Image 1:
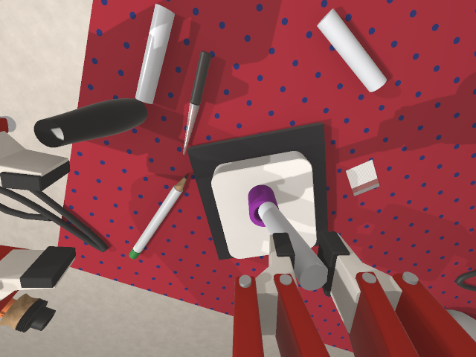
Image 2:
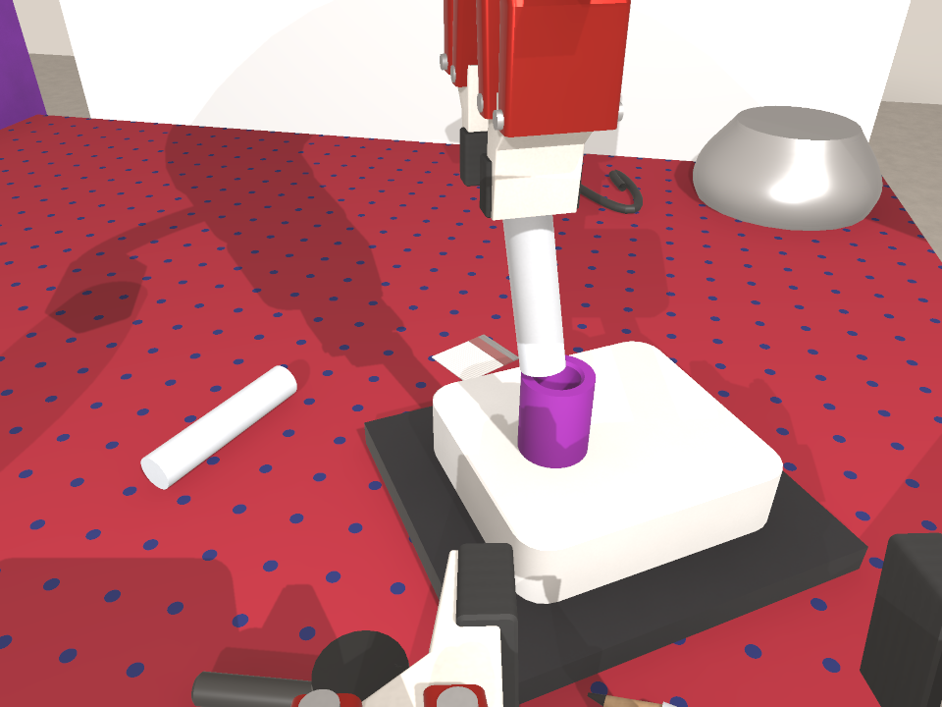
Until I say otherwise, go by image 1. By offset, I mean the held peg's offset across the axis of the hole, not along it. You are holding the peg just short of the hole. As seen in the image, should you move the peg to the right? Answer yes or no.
No
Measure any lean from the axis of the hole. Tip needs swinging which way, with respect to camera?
Toward the camera.
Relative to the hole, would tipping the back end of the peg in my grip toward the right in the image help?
No
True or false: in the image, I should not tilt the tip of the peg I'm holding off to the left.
True
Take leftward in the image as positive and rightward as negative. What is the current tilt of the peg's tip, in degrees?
11.6°
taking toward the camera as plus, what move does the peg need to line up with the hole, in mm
-4.2 mm
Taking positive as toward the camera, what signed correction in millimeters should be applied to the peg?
-4.2 mm
